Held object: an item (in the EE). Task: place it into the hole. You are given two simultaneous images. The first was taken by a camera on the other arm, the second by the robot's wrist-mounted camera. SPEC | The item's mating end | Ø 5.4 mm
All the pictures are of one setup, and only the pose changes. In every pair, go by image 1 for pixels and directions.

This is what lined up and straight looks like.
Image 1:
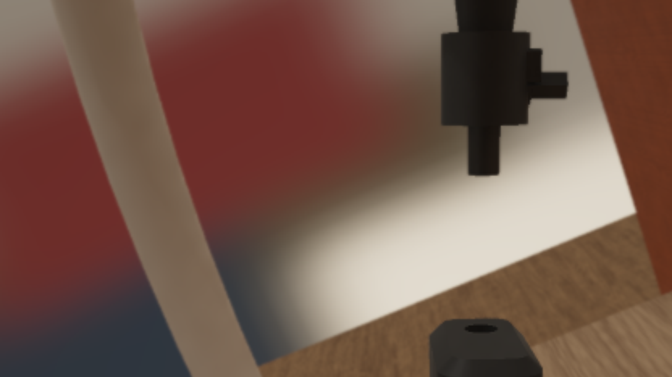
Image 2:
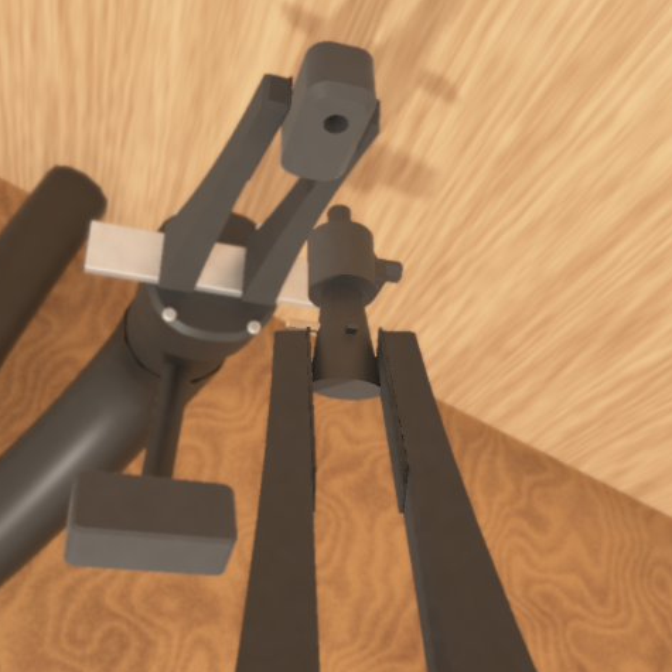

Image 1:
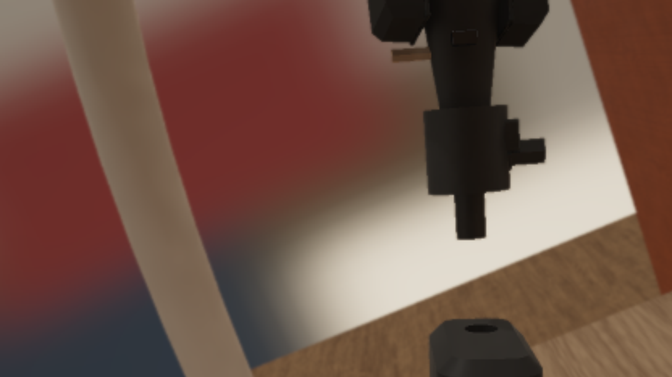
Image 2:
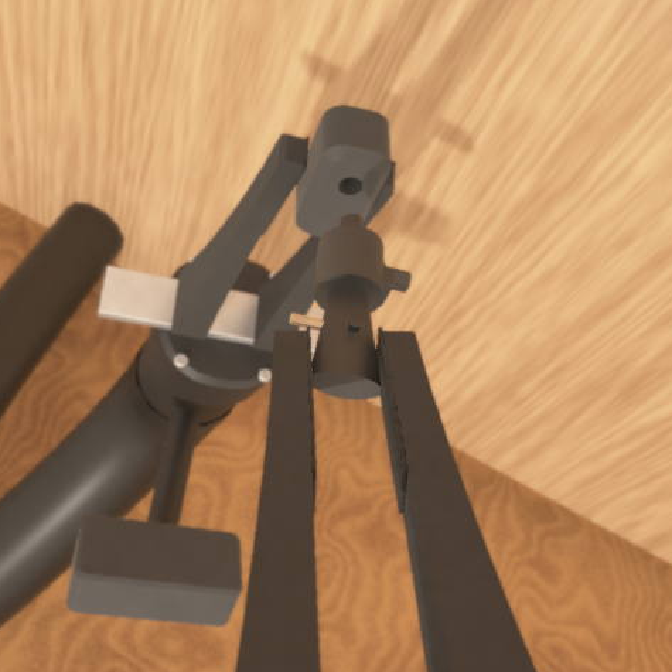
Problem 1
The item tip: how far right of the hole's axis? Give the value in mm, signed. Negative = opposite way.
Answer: -2

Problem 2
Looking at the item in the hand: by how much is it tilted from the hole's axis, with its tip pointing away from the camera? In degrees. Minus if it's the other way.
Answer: -2
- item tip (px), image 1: (471, 238)
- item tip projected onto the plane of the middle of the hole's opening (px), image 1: (470, 322)
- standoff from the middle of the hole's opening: 15 mm
